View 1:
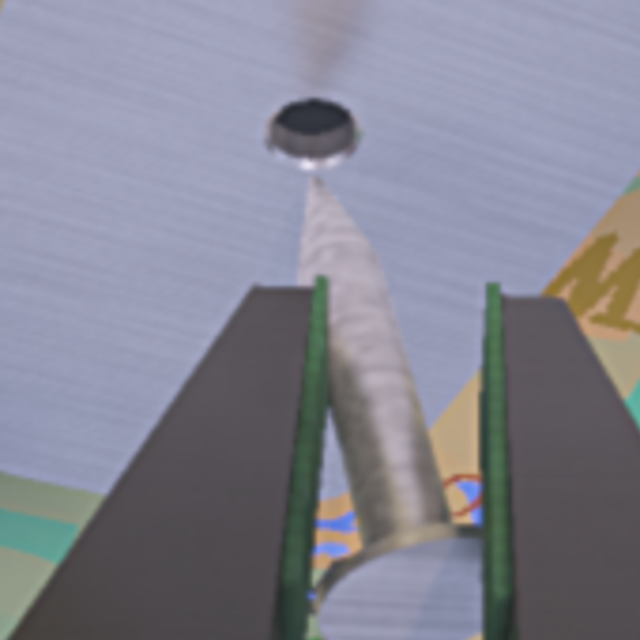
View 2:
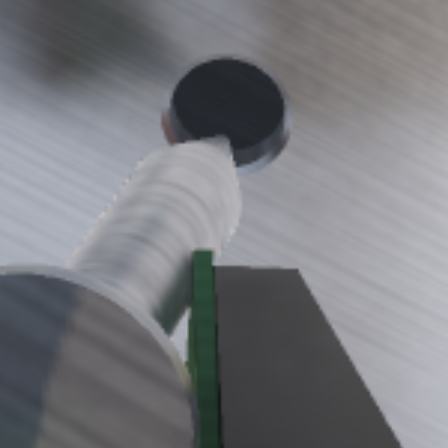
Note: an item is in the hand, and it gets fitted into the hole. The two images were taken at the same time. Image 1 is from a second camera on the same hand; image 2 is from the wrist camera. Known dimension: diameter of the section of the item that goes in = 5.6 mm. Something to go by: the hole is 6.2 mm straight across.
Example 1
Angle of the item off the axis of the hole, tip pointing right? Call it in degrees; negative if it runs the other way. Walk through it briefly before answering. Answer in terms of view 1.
Tip at (315, 180)
30 mm back along its center line: (412, 551)
If it were straight, that would be at (328, 557)
The difference has a component of 84.5 px right
At about 17.4 px/mm, that's 84.5 / 17.4 = 4.9 mm
Its tail end leans asin(4.9 / 30) = 9° that way, so its tip points left
Answer: -9
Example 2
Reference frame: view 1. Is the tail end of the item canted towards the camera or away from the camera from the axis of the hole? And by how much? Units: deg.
1° away
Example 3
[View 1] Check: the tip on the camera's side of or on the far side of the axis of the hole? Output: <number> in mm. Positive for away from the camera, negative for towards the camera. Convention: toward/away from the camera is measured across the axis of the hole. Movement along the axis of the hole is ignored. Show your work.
View 1: tip at (315, 180), hole at (313, 134)
View 2: tip at (221, 143), hole at (226, 116)
Let g be the gap along the axis, d the offset away from view 1's camera, and s the offset to the right in view 1
s ≈ 0.0 mm
In view 1 it looks 3.1 mm out along the axis: 0.7 g + 0.71 d = 3.1
In view 2 it looks 1.4 mm out along the axis: 0.35 g - 0.93 d + 0.09 s = 1.4
Solving: g = 4.3 mm, d = 0.1 mm
Answer: 0.1
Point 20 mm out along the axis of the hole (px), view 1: (321, 357)
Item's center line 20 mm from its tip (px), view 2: (124, 291)
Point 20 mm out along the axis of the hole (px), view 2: (203, 266)
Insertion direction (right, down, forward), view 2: [0.12, -0.32, 0.94]
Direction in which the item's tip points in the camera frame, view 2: [0.27, -0.30, 0.91]
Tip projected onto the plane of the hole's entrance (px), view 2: (226, 114)
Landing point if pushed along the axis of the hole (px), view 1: (313, 135)
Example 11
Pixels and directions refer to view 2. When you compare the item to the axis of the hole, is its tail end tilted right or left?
Left
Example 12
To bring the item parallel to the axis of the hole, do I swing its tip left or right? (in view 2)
Left
